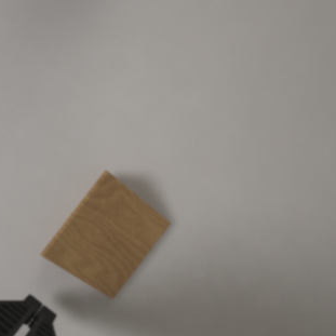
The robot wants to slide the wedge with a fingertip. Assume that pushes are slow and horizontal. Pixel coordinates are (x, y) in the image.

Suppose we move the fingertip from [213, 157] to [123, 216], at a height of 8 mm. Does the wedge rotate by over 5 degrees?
No.
